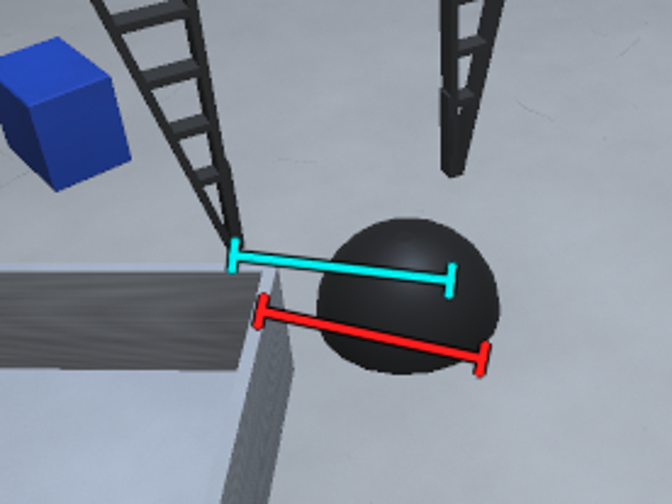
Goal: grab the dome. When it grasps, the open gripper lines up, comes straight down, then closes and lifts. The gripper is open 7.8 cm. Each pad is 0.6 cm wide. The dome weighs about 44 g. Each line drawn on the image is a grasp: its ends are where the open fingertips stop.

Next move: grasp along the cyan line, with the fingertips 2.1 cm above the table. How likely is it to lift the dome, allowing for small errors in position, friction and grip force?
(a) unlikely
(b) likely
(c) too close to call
a
